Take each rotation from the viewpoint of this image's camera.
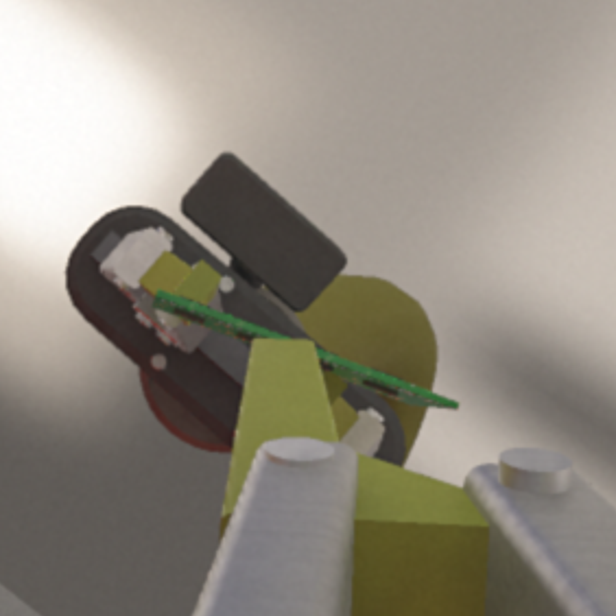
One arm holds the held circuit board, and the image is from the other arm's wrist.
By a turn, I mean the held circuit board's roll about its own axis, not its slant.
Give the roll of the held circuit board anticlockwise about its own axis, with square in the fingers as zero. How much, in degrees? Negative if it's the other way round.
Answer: 20
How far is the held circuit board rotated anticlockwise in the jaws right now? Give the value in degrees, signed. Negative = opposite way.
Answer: 20
